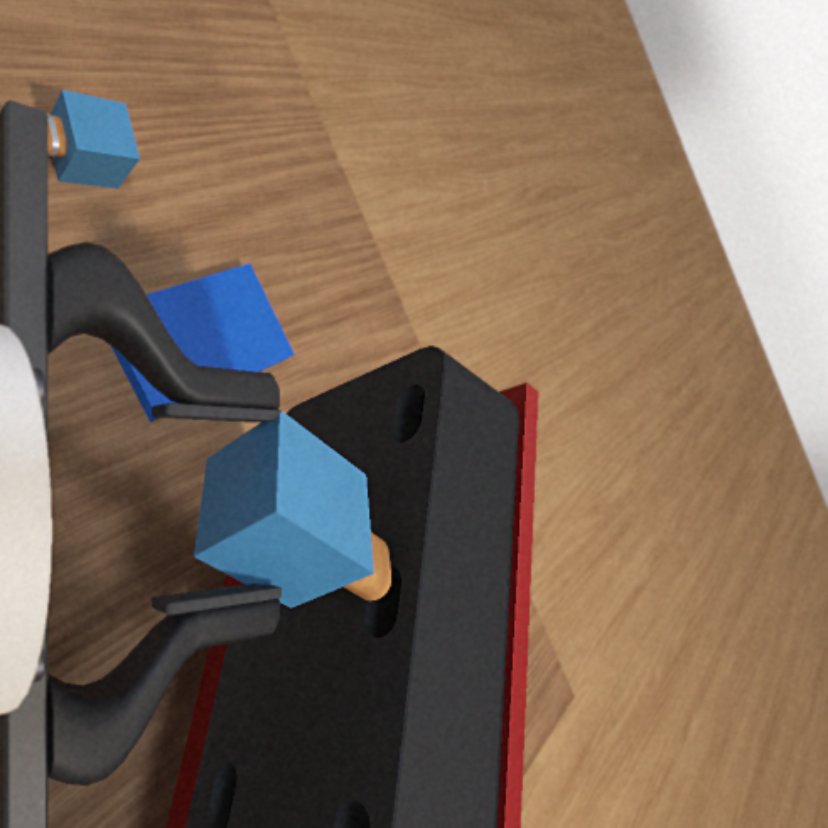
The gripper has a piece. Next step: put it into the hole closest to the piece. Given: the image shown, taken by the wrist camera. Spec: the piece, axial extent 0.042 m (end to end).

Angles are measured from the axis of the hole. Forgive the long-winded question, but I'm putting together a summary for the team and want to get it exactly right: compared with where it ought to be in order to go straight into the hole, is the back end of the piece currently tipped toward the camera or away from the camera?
Toward

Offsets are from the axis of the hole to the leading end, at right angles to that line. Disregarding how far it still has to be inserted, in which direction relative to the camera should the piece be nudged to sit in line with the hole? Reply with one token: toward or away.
toward

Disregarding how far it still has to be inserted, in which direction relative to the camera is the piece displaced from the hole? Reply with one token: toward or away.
away

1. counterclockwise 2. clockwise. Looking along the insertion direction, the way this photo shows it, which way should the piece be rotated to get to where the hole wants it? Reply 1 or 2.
2

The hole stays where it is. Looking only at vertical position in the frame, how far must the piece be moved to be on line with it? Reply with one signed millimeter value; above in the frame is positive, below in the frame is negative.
-5.5 mm

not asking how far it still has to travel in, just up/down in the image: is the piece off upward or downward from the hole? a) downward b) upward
b

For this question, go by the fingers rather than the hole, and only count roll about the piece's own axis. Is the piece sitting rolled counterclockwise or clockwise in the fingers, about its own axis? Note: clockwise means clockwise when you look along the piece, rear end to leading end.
counterclockwise

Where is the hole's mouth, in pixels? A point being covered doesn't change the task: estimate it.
(382, 600)

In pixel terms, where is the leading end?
(375, 570)

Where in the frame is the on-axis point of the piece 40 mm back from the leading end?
(245, 486)

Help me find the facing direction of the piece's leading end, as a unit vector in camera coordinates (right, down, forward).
[0.71, 0.48, 0.51]

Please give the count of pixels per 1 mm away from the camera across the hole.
3.2

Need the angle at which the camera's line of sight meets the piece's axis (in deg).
45 degrees

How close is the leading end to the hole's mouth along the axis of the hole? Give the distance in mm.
3.3 mm

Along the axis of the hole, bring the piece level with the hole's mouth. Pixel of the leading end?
(385, 574)
